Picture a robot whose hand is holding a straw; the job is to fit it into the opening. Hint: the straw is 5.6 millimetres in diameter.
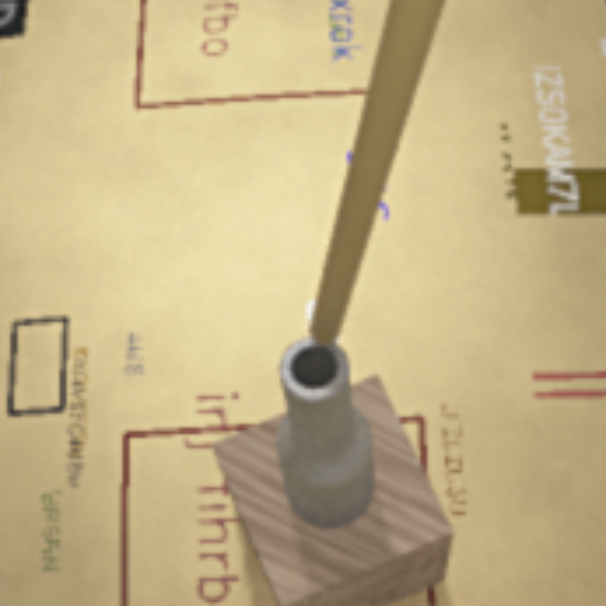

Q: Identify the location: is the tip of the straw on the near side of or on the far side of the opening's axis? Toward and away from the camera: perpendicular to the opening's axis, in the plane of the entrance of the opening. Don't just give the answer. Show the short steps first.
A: Bottom at (324, 329), opening at (314, 367)
Gap along the axis ≈ 1.8 mm
Pushed straight in, it lands at (325, 334)
Its miss has a component of 31.5 px to the far side
Scale that way ≈ 5.2 px/mm
Offset = 31.5 / 5.2 = 6.1 mm
So: far side

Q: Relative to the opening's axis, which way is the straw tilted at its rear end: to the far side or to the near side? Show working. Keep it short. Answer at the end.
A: Bottom at (324, 329)
50 mm back along its center line: (360, 199)
If it were straight, that would be at (308, 177)
The difference has a component of 25.4 px to the near side
At about 6.1 px/mm, that's 25.4 / 6.1 = 4.2 mm
Its rear end leans asin(4.2 / 50) = 5° that way, so its bottom points to the far side
So: near side

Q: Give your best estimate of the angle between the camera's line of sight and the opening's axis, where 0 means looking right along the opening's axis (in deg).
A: 24°

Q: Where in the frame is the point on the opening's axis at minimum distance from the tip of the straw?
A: (313, 363)
